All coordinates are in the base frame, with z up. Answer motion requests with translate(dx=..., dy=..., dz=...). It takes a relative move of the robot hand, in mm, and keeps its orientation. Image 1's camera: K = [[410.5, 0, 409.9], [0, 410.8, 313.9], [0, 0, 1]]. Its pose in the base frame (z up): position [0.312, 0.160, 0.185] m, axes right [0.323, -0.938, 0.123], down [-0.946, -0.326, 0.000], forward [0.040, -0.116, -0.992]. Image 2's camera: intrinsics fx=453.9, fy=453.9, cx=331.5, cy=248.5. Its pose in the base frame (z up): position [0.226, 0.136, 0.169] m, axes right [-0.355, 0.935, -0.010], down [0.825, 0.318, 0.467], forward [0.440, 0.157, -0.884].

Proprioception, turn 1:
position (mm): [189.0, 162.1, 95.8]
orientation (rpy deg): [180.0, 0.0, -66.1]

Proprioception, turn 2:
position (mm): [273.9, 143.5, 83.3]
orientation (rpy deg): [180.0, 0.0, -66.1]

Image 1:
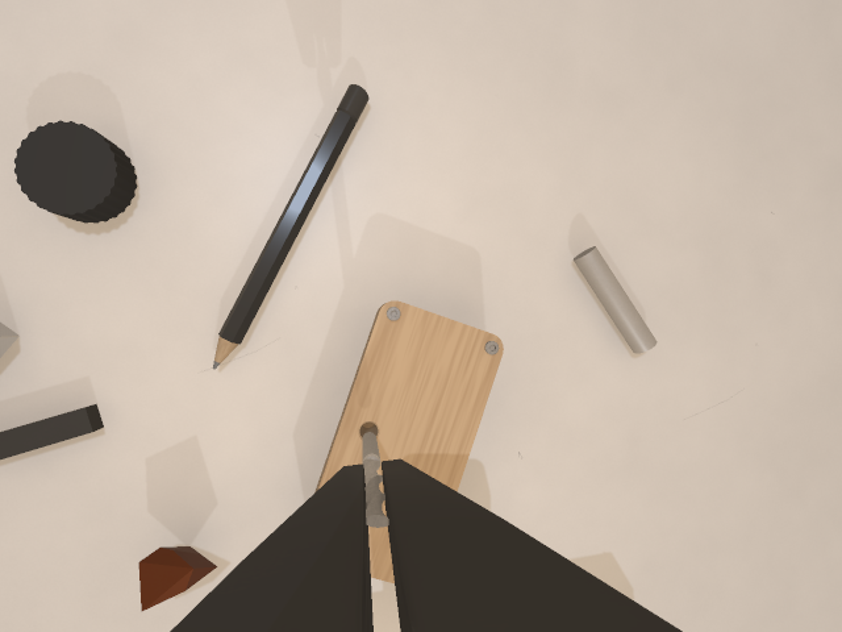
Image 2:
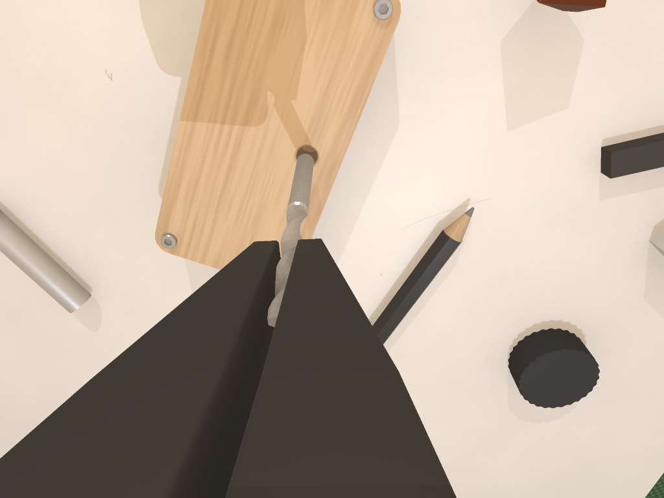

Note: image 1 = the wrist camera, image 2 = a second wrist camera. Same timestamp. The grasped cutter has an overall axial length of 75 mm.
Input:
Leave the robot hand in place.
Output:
translate(dx=0.0, dy=0.0, dz=0.0)

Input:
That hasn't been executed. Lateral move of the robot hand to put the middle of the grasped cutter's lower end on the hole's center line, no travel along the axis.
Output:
translate(dx=0.7, dy=0.2, dz=0.0)
